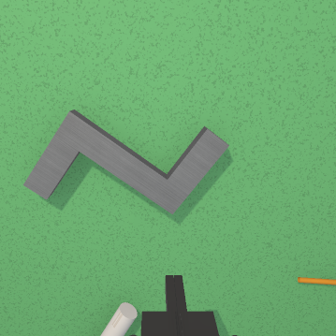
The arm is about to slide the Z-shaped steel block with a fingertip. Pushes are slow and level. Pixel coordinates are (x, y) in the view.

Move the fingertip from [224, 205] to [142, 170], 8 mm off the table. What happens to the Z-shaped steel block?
It slides along with almost no turn.
